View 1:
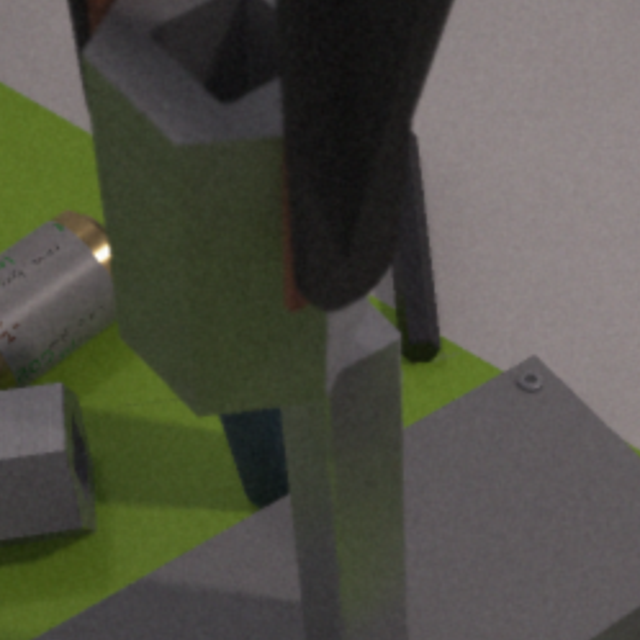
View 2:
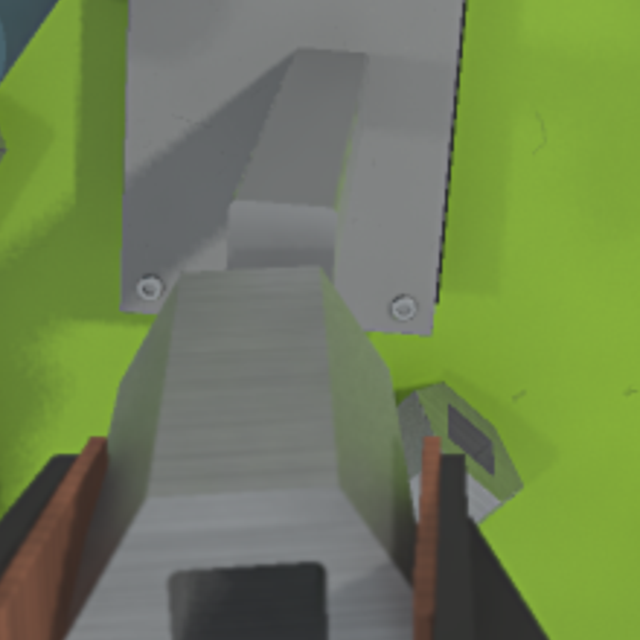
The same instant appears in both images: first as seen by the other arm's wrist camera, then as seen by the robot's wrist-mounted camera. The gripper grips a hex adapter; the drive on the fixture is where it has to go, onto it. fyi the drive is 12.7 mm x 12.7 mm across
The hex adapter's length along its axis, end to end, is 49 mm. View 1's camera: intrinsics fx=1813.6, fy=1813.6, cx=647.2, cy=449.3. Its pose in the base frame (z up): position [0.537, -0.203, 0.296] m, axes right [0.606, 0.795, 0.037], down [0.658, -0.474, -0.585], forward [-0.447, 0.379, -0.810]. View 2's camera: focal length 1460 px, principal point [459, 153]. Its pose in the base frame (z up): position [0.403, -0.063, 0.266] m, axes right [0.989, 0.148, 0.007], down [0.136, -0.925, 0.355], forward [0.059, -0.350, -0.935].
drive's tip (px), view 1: [336, 328]
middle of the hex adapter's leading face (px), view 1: [246, 323]
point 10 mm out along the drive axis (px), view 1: [332, 276]
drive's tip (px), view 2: [280, 254]
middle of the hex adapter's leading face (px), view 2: [255, 375]
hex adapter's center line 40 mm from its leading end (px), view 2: [251, 573]
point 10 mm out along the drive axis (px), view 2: [271, 286]
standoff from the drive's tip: 7.6 mm
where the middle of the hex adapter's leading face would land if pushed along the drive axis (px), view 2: [263, 348]
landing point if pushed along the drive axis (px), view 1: [251, 363]

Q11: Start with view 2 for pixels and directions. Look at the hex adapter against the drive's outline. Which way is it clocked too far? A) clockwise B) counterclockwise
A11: B

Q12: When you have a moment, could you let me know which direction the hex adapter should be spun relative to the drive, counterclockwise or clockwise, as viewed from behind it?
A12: Clockwise

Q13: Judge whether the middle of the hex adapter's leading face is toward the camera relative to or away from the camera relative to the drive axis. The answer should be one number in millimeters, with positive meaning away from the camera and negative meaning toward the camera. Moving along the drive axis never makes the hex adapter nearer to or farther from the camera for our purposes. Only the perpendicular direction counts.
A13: 12.3

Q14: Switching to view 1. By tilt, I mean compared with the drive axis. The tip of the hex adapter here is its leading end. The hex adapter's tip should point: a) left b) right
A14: b
